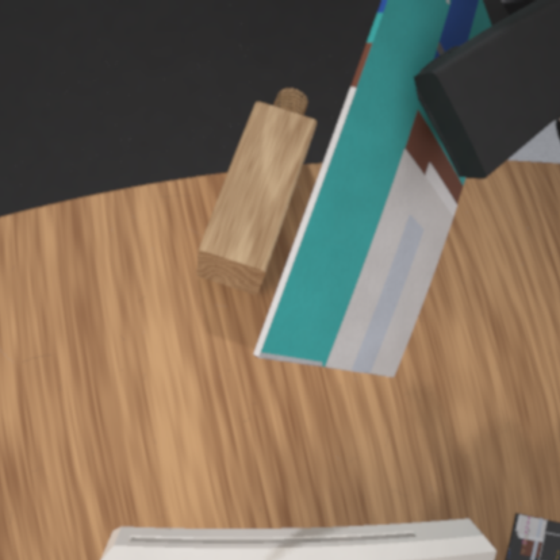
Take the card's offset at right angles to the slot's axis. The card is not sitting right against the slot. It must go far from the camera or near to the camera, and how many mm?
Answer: Near to the camera, by 7 mm.
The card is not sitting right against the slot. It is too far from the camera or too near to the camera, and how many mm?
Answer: Too far from the camera, by 7 mm.
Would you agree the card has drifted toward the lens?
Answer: No
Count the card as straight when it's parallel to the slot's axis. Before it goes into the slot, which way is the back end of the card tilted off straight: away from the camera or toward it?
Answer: The back end is tilted 4° away from the camera.
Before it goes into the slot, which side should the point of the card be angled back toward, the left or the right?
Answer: It should be angled back toward the right.
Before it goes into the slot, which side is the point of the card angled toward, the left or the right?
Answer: It's angled toward the left.
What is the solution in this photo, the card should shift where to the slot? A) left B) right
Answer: A
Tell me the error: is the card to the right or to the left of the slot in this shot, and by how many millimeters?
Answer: To the right, 10 millimeters
